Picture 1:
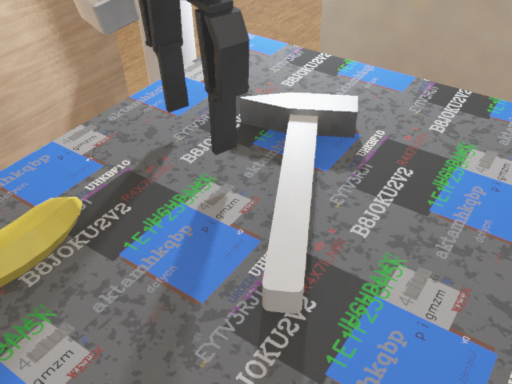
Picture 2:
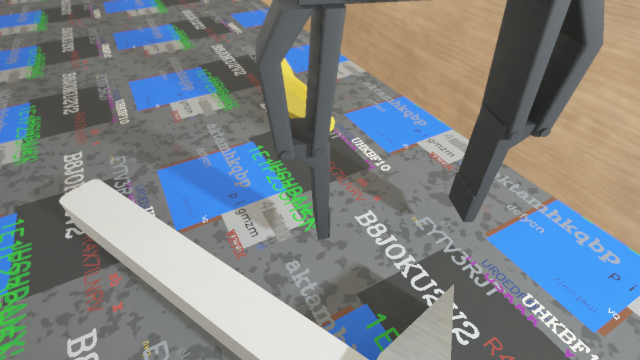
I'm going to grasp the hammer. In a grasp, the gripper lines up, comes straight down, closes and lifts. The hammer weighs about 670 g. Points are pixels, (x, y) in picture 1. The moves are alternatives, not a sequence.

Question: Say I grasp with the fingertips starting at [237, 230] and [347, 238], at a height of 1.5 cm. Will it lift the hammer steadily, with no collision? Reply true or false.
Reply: false

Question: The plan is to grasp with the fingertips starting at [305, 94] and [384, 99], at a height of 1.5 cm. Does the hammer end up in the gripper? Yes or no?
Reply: No
